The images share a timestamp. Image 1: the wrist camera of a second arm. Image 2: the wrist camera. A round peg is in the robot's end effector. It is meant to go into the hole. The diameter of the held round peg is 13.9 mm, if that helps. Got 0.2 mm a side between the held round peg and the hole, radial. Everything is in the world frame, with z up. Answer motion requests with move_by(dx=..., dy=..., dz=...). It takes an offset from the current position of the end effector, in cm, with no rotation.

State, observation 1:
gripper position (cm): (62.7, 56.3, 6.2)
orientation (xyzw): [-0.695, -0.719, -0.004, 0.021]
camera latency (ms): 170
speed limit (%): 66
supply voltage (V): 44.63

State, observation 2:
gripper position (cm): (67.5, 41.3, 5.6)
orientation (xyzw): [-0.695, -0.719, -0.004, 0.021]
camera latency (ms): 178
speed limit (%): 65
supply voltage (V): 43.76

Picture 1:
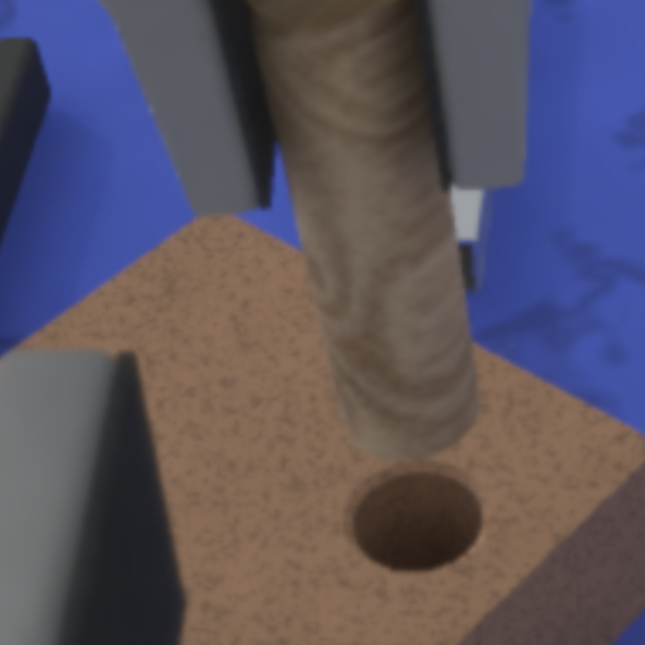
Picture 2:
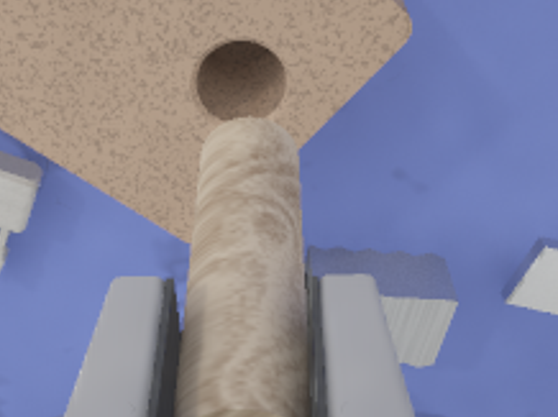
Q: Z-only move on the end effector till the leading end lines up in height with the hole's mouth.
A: move_by(dx=0.0, dy=0.0, dz=-1.8)
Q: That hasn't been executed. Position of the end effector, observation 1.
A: (62.7, 56.3, 6.2)
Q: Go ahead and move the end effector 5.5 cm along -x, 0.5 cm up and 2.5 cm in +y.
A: move_by(dx=-5.5, dy=2.5, dz=0.5)
